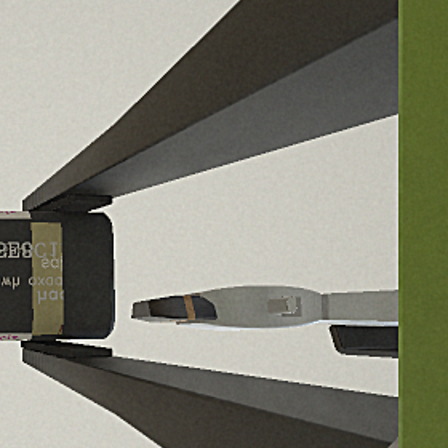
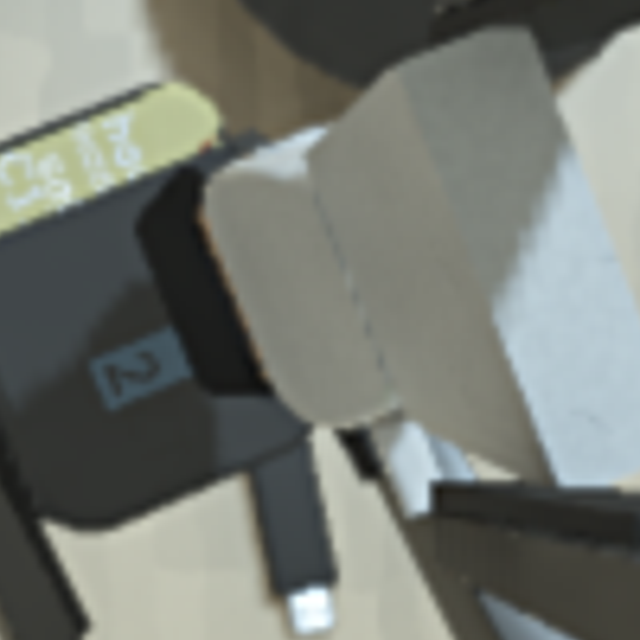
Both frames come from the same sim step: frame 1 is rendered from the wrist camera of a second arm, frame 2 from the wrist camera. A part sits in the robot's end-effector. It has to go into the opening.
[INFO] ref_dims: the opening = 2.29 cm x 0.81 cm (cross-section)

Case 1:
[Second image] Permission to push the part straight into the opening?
Yes. It's lined up and straight, so slide it straight in.
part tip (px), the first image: (140, 309)
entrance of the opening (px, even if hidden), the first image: (95, 307)
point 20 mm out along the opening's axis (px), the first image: (173, 306)
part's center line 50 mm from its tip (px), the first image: (325, 308)
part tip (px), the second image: (240, 285)
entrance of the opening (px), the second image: (205, 292)
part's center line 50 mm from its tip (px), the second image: (422, 269)
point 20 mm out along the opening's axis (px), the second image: (260, 287)
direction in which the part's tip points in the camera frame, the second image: [-0.29, 0.01, 0.96]
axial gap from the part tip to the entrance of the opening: 11.4 mm
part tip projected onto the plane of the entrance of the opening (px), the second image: (209, 287)
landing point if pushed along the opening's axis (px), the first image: (95, 309)
